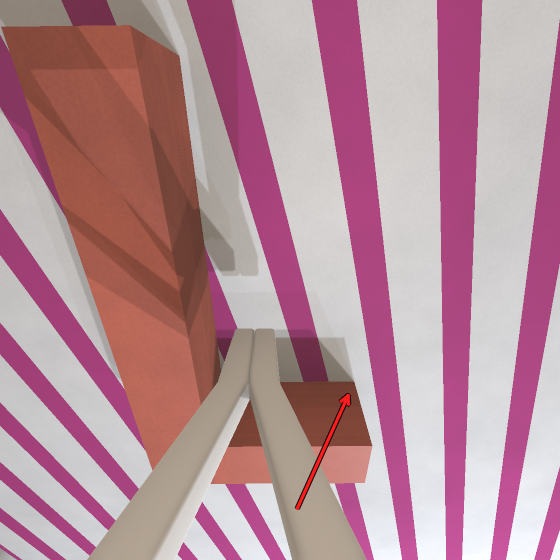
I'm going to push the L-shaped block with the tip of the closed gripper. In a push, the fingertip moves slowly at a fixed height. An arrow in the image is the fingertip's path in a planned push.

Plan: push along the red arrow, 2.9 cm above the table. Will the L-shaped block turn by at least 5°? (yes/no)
yes
